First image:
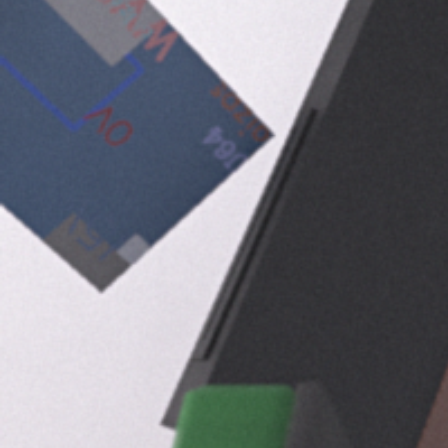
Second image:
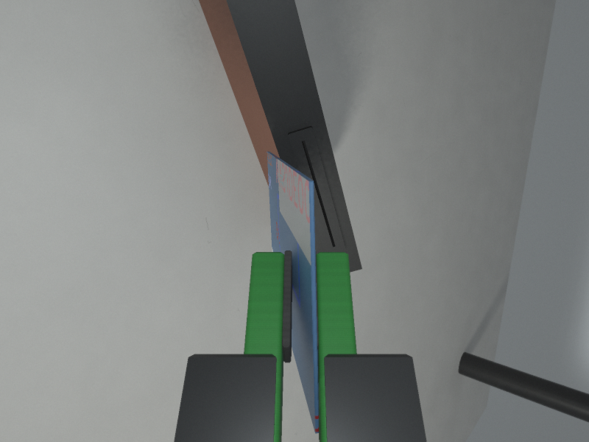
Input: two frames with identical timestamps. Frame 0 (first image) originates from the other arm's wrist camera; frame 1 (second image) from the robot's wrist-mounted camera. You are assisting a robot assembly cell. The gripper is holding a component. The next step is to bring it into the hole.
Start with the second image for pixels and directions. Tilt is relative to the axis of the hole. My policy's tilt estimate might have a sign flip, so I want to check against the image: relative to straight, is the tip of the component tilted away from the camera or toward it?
The tip is tilted away from the camera.
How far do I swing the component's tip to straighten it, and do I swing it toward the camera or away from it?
18.5°, toward the camera
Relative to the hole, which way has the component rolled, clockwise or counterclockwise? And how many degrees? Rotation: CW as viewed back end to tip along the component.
16.5° clockwise
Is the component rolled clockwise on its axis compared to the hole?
Yes
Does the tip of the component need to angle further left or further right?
Further right
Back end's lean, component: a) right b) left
a
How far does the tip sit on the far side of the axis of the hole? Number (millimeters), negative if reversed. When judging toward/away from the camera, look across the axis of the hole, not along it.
0.5
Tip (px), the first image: (190, 212)
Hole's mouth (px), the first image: (251, 230)
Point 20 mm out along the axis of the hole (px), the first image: (167, 190)
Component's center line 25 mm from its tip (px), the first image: (110, 135)
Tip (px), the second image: (271, 218)
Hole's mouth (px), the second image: (320, 198)
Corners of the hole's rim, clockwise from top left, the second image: (302, 143), (305, 142), (334, 244), (332, 245)
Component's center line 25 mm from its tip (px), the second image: (278, 234)
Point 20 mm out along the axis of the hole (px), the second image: (326, 224)
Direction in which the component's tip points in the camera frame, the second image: [-0.17, -0.24, 0.96]
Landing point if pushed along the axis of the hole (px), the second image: (270, 207)
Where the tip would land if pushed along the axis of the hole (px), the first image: (226, 229)
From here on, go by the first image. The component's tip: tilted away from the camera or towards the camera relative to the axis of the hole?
Away
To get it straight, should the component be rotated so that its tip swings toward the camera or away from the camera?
Toward the camera
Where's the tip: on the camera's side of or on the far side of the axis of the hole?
Far side
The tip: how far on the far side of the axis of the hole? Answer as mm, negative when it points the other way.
21.1
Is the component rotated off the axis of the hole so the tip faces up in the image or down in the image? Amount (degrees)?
19.0° down
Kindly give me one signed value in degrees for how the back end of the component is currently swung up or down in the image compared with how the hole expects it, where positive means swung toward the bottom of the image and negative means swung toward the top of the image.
-19.0°
